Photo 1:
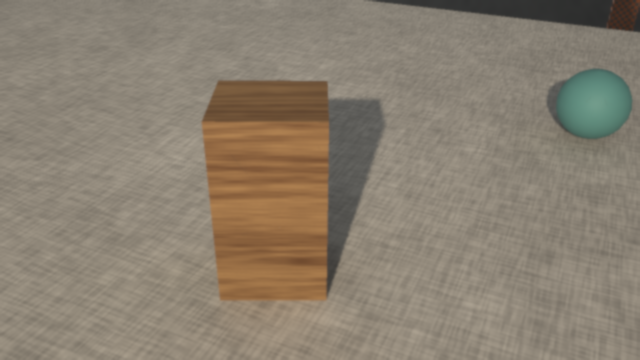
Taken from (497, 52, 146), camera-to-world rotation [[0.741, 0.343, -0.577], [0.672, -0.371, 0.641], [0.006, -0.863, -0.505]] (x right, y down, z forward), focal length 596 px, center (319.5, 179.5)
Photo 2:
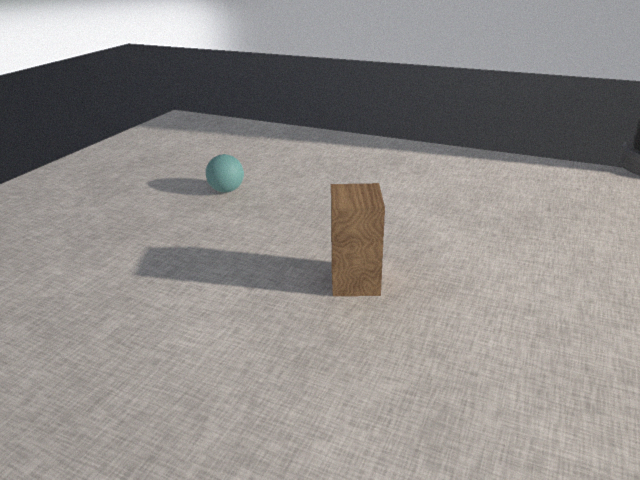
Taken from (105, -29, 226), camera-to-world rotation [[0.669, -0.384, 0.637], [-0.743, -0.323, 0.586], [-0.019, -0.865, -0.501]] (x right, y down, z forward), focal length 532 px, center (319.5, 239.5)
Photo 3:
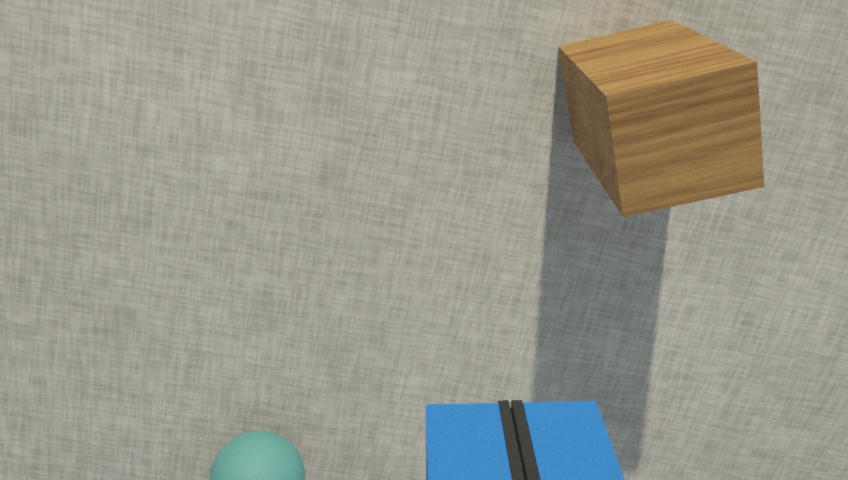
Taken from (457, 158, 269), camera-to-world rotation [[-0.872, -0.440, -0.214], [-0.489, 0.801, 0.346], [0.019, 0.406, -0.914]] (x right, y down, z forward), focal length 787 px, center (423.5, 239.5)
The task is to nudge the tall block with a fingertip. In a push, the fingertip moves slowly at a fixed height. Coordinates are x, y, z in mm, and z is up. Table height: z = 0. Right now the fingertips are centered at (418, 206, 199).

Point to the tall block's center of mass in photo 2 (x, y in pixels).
(355, 240)
